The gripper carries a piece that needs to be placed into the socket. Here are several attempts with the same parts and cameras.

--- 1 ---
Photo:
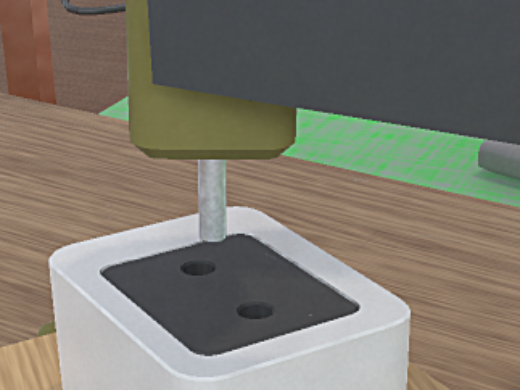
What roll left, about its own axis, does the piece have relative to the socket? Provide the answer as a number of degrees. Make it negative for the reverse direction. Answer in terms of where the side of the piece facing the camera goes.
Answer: 28
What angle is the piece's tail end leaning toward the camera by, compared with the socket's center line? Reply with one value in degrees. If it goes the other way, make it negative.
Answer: 0
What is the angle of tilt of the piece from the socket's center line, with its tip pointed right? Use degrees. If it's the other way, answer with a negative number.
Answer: -2
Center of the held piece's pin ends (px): (211, 216)
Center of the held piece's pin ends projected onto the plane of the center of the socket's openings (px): (212, 257)
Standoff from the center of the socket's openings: 7.7 mm

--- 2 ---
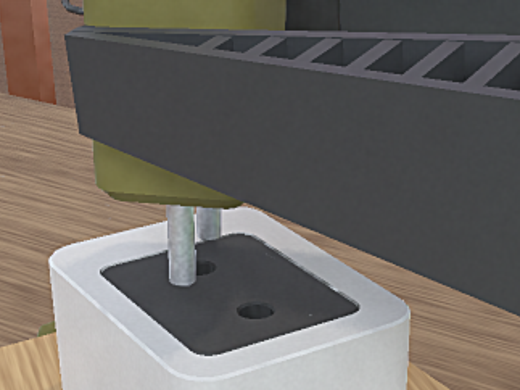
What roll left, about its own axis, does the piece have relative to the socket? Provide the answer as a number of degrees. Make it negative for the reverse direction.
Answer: 43
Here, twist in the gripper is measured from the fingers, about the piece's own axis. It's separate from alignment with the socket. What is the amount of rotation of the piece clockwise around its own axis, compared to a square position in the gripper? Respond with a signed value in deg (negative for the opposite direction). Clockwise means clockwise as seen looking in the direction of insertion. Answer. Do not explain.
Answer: -18
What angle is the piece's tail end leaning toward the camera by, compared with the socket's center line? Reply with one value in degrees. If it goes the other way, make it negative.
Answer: 0
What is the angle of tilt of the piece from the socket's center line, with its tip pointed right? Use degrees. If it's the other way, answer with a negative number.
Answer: -1
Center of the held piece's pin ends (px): (196, 259)
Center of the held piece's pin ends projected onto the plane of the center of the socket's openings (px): (196, 265)
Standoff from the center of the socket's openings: 1.2 mm

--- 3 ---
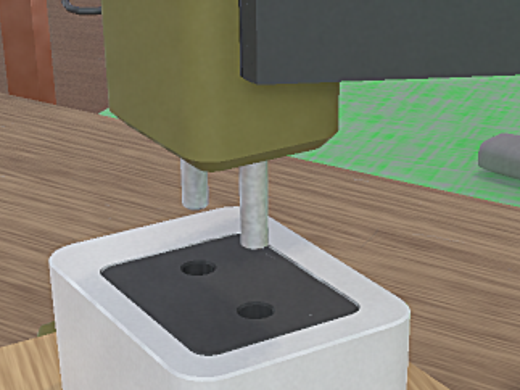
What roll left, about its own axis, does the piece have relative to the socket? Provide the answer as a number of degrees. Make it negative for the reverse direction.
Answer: 0
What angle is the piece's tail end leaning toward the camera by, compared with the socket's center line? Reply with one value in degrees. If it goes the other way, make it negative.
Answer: 0
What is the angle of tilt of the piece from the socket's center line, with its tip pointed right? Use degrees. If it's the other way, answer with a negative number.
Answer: 0
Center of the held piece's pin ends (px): (224, 225)
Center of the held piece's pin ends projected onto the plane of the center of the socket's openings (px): (226, 288)
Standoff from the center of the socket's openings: 11.2 mm

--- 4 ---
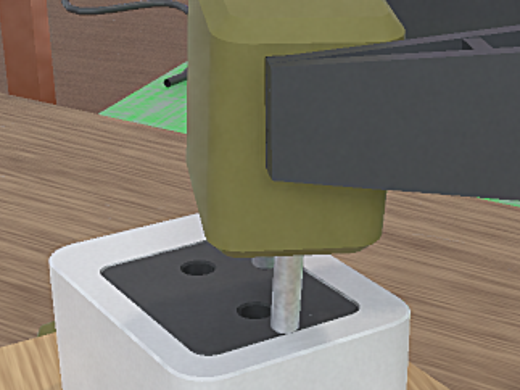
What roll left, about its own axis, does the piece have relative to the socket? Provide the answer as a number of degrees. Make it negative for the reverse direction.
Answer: 22
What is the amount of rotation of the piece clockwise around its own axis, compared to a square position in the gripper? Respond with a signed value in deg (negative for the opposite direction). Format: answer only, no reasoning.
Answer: 0
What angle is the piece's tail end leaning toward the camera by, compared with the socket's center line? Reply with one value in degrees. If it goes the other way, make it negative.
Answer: 6
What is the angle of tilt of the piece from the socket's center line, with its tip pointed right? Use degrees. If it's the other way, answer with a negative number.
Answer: -3
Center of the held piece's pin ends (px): (274, 294)
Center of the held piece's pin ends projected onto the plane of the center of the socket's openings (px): (274, 308)
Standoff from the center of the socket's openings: 2.4 mm

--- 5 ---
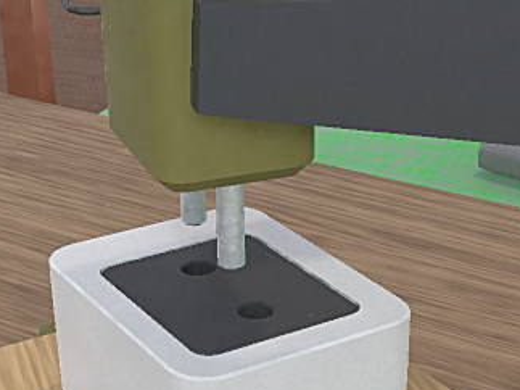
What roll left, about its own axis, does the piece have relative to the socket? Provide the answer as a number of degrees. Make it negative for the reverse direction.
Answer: 10
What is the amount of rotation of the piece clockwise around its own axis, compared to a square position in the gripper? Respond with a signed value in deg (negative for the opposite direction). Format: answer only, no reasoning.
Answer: -5
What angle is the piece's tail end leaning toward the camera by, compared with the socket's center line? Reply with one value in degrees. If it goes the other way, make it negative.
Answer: 0
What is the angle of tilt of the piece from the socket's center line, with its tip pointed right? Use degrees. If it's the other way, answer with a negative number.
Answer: 0
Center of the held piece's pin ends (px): (212, 243)
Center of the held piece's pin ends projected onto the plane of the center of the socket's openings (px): (213, 277)
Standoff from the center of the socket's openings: 6.3 mm

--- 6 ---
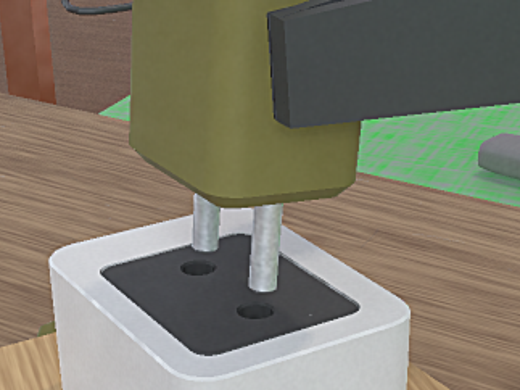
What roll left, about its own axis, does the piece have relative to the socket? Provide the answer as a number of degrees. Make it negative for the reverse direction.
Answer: 1
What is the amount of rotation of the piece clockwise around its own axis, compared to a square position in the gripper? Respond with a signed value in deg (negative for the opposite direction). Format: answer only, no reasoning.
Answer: 0
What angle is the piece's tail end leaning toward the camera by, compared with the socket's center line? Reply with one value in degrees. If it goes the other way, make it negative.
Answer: -4
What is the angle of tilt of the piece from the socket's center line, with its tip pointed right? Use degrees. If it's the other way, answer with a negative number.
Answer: -5
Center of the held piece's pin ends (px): (232, 268)
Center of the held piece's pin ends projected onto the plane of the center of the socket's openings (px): (233, 296)
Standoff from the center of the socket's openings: 5.0 mm
